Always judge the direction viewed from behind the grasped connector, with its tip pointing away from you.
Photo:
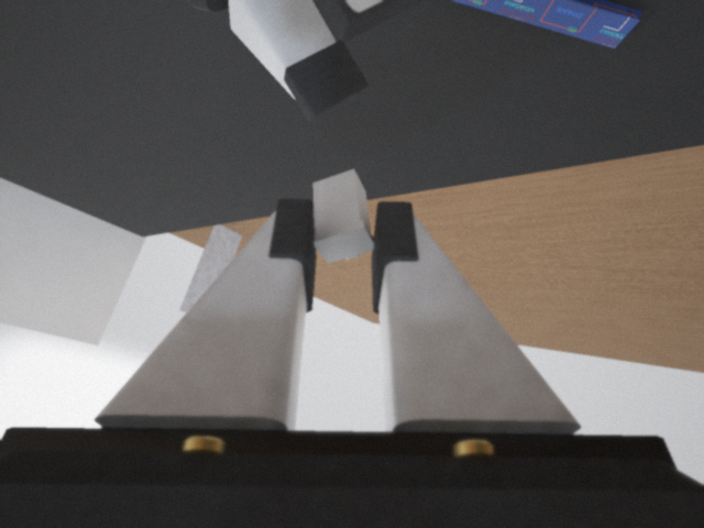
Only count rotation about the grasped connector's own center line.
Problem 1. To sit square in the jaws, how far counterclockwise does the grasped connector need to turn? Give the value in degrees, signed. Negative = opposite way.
-23
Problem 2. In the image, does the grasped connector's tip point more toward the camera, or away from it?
away
